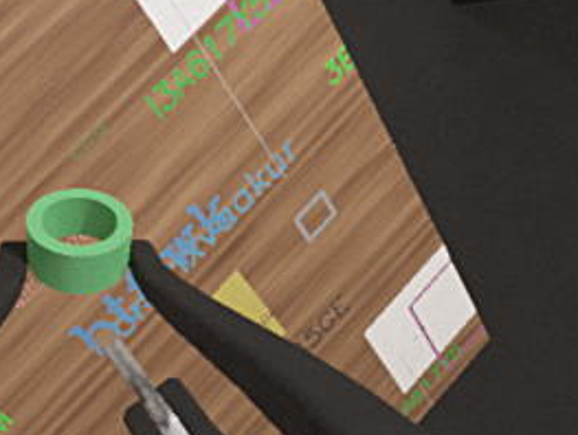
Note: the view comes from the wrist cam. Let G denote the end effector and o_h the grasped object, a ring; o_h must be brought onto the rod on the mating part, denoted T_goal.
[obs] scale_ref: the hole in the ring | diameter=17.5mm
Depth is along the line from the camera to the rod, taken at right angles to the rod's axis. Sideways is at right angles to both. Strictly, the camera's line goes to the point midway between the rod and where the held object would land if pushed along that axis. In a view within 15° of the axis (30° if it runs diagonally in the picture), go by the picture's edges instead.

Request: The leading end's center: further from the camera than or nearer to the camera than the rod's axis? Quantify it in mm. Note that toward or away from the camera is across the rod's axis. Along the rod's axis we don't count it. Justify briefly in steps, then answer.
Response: Leading end at [77, 258], rod at [106, 338]
Gap along the axis ≈ 25.3 mm
Pushed straight on, it lands at [121, 320]
Its miss has a component of 5.5 px further from the camera
Scale that way ≈ 2.73 px/mm
Offset = 5.5 / 2.73 = 2.0 mm
Final answer: 2.0 mm further
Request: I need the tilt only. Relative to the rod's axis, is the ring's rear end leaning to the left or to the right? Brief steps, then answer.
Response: Leading end at [77, 258]
10 mm back along its center line: [79, 226]
If it were straight, that would be at [58, 230]
The difference has a component of 19.0 px to the right
At about 4.33 px/mm, that's 19.0 / 4.33 = 4.4 mm
Its rear end leans asin(4.4 / 10) = 26° that way, so its leading end points to the left
Final answer: right
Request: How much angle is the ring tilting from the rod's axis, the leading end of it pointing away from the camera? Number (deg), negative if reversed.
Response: 13
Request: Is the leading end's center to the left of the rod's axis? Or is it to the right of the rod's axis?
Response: right
